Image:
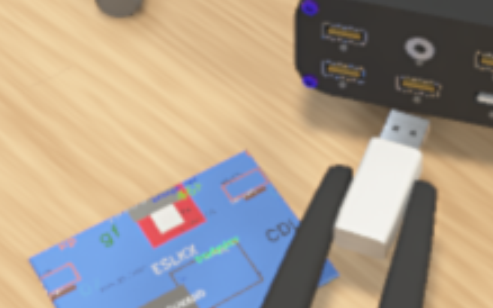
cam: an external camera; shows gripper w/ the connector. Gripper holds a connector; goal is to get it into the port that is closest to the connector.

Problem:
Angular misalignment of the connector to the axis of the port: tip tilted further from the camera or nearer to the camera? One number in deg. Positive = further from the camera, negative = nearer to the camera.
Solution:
-8
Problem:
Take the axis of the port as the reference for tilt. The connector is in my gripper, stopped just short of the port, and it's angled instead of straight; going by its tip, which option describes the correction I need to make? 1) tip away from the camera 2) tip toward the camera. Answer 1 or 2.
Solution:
1
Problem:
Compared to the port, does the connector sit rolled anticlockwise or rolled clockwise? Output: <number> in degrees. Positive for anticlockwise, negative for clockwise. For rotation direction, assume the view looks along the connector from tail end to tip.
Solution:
+1
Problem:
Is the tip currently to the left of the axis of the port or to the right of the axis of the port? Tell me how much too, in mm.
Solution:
1 mm right
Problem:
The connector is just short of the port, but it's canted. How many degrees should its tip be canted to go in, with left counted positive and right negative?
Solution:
+5°
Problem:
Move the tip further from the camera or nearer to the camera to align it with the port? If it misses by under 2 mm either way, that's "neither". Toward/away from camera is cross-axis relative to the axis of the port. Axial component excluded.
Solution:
neither
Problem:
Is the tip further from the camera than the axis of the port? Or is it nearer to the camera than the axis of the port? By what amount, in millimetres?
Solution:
0 mm
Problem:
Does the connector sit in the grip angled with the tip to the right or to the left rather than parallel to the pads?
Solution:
right
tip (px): [411, 119]
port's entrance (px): [417, 86]
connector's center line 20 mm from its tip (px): [387, 176]
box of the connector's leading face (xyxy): [391, 109, 430, 129]
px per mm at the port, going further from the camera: 2.3
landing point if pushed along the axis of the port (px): [420, 87]
